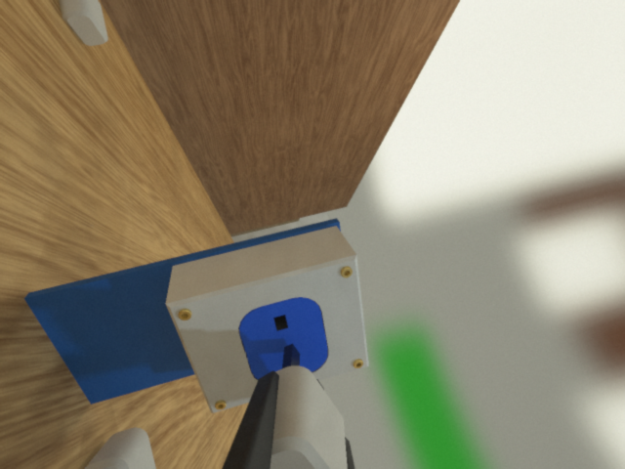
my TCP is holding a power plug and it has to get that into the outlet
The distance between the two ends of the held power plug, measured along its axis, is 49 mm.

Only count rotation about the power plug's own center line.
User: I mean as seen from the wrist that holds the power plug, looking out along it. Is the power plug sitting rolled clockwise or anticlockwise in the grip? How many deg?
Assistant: clockwise, 9.7°
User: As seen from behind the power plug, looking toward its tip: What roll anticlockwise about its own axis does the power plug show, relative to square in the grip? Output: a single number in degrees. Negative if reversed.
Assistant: -9.7
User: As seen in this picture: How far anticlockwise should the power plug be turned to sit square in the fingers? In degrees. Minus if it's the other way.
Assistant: 9.7
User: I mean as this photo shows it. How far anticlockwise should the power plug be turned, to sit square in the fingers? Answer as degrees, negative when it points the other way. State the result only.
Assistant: 9.7
